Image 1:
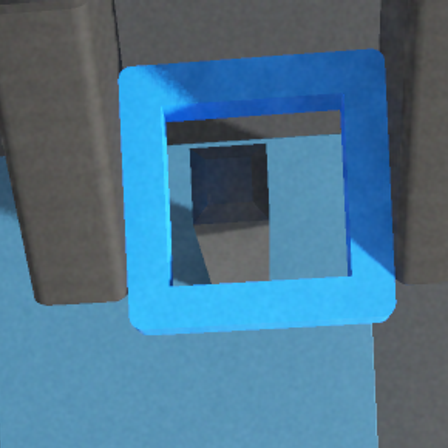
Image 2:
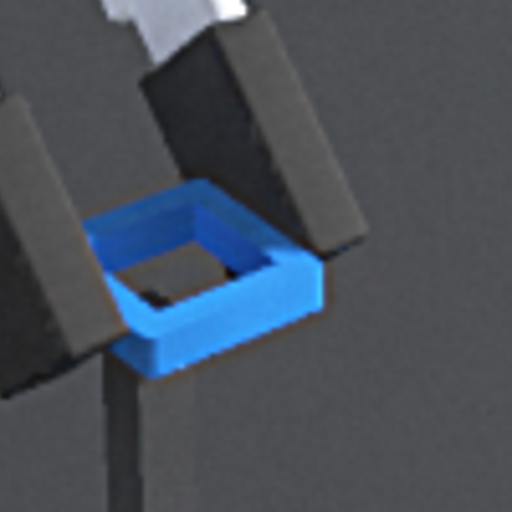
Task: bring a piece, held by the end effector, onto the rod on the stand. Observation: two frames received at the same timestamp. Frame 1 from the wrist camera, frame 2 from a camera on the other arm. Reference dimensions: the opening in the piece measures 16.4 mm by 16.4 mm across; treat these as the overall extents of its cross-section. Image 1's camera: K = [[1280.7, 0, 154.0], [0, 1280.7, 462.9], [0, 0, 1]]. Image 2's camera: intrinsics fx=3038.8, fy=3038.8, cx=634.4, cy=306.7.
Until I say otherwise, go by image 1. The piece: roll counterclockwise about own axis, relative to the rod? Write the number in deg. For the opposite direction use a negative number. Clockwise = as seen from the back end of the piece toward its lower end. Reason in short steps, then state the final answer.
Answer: Across its lower end, its midline runs from (130, 210) to (384, 194)
Matched to the rod, that would run from (130, 210) to (384, 194)
So it's rolled about 0°
So: 0
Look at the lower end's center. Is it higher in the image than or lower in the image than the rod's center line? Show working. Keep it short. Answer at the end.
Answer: Lower end at (256, 202), rod at (229, 180)
Gap along the axis ≈ 1.4 mm
Pushed straight on, it lands at (256, 205)
Its miss has a component of 25.8 px toward the bottom of the picture
Scale that way ≈ 10.51 px/mm
Offset = 25.8 / 10.51 = 2.5 mm
So: lower
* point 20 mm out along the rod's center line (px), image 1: (221, 125)
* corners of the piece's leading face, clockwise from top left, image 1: (124, 85), (378, 67), (390, 322), (136, 336)
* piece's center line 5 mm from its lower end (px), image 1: (255, 191)
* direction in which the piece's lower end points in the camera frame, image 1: [0.09, 0.00, 1.00]
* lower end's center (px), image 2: (176, 296)
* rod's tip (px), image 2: (145, 303)
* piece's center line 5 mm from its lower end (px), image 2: (175, 259)
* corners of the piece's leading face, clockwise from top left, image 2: (27, 284), (201, 217), (326, 308), (149, 382)
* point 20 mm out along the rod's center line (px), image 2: (140, 151)
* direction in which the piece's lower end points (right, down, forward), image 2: [-0.06, 0.83, 0.56]
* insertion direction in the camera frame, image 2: [-0.06, 0.83, 0.55]
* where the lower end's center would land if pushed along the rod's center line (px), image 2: (177, 306)
